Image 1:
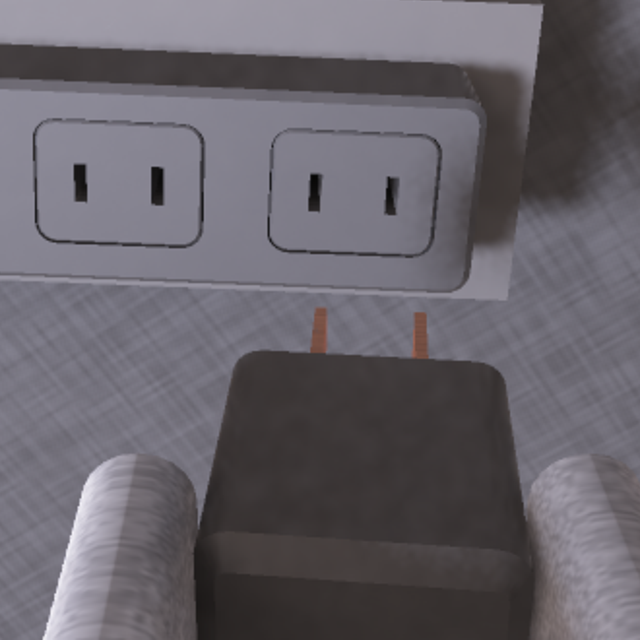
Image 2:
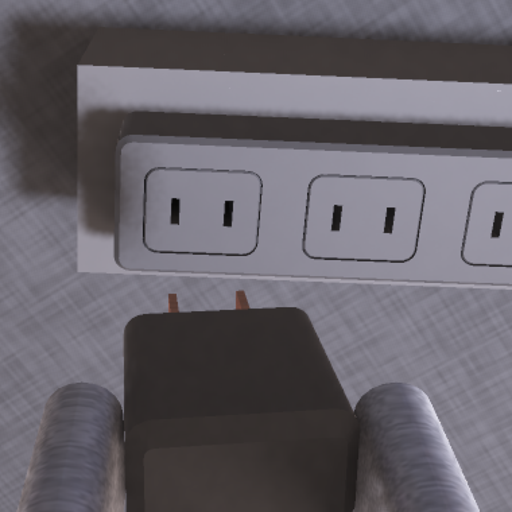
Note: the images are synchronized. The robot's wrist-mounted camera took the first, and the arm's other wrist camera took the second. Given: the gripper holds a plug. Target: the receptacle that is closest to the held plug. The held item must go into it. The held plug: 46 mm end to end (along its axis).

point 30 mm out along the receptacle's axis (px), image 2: (204, 277)
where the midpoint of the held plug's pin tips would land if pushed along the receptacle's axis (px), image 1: (353, 194)
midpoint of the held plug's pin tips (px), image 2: (205, 306)
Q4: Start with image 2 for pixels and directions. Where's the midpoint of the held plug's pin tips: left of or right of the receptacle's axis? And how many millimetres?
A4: right, 0.1 mm
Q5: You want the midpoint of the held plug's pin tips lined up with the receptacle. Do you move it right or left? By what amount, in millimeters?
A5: left, 0.1 mm
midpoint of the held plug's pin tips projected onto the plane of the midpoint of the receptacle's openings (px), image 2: (202, 212)
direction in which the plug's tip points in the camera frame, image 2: [-0.09, -0.24, 0.97]
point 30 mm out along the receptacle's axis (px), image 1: (365, 287)
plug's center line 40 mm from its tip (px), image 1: (361, 579)
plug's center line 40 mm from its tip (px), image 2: (238, 453)
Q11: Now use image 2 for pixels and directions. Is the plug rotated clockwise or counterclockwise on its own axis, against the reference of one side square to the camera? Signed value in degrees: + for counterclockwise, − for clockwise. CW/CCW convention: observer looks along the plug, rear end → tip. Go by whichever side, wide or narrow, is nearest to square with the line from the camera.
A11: -11
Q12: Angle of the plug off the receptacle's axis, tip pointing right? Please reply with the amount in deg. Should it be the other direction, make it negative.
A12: -5
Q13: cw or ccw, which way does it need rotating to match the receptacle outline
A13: cw
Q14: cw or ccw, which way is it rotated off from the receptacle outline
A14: ccw
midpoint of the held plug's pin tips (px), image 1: (370, 328)
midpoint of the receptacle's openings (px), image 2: (201, 212)
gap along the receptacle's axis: 40.3 mm
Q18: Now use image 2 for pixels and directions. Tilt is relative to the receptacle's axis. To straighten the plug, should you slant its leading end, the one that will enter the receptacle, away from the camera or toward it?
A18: toward
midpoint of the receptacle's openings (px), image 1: (353, 194)
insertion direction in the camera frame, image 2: [0.00, -0.30, 0.95]
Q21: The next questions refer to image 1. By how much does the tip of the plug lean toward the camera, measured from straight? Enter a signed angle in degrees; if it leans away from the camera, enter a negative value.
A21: 3°
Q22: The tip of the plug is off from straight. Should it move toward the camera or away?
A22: away
